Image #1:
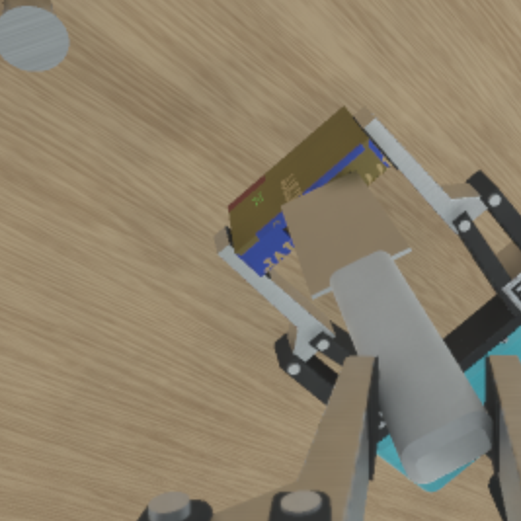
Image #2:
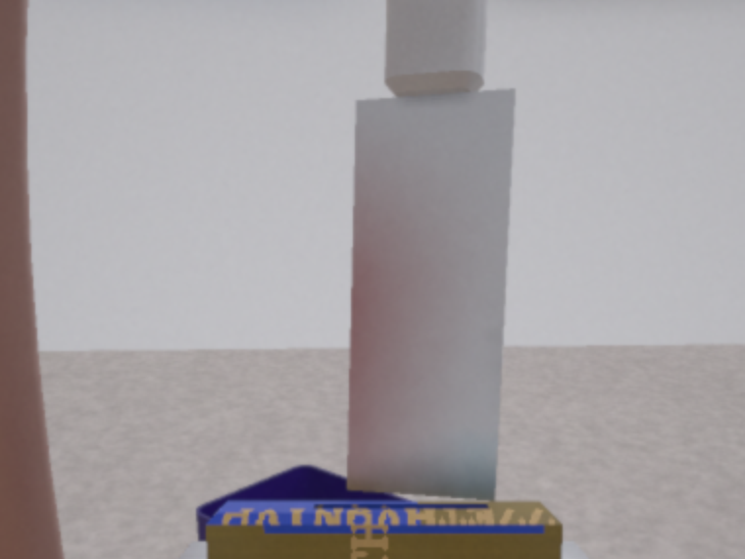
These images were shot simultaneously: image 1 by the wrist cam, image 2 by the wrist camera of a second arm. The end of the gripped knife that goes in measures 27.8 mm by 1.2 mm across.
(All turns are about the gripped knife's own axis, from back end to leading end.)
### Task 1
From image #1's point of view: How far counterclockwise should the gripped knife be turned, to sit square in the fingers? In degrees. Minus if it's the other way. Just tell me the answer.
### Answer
-21
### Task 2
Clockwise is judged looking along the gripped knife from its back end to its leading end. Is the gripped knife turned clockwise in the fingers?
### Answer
No
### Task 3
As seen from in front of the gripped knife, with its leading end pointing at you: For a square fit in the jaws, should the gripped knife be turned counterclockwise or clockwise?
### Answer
Counterclockwise
